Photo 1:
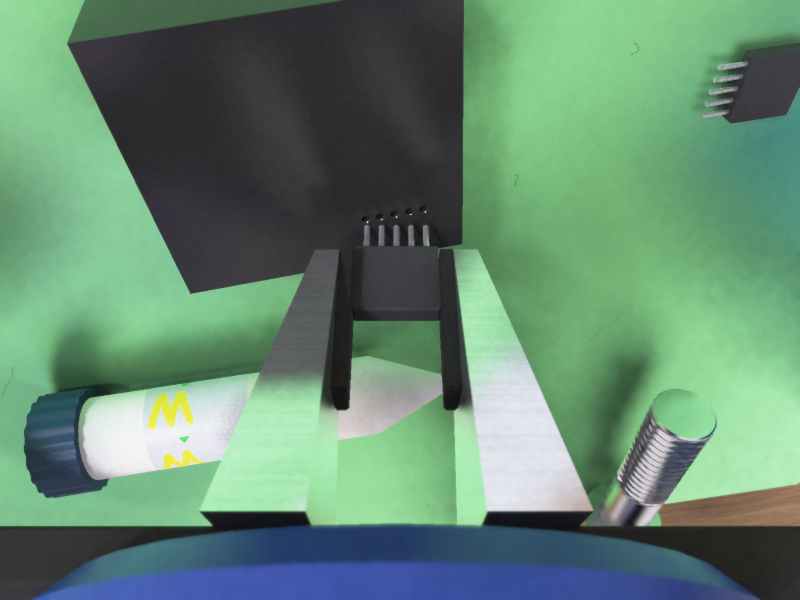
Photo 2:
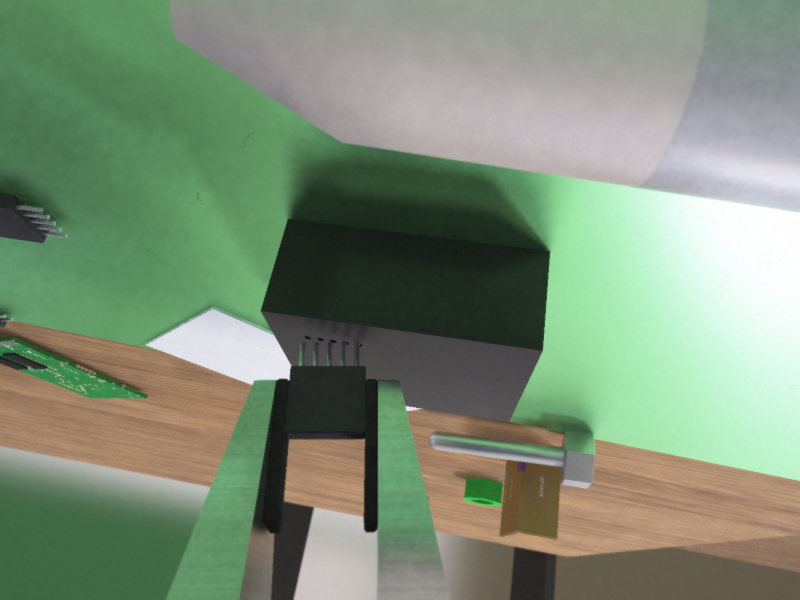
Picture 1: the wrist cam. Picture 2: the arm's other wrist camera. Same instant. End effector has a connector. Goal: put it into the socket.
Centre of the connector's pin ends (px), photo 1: [396, 227]
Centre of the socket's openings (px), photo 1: [394, 214]
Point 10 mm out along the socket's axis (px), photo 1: [405, 253]
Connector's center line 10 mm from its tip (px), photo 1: [396, 272]
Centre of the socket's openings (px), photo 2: [332, 341]
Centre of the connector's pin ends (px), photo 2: [330, 343]
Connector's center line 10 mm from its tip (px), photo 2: [327, 391]
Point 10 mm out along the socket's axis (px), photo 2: [321, 390]
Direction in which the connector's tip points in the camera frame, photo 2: [-0.01, -0.84, 0.54]
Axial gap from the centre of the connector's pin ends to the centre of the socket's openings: 0.001 m
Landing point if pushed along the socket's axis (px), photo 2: [331, 337]
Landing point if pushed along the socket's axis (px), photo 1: [395, 222]
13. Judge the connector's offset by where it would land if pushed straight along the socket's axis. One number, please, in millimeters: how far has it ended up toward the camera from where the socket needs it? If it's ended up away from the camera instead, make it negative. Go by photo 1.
-2 mm
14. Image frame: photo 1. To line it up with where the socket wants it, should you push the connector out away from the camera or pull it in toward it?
Pull in
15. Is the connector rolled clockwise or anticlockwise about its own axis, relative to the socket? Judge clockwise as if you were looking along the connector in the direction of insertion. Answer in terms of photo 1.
Clockwise
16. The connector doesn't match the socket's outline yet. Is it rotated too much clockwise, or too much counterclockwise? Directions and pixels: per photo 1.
It's rotated too much clockwise.
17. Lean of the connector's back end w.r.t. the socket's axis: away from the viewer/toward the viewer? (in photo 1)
Away
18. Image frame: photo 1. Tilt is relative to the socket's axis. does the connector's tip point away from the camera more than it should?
no
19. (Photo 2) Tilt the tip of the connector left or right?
Right
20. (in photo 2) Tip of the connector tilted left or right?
Left
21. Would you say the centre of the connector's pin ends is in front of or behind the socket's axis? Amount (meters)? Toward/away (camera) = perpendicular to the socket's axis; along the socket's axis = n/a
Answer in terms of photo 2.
In front, 0.002 m
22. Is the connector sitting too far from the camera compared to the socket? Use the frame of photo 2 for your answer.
No
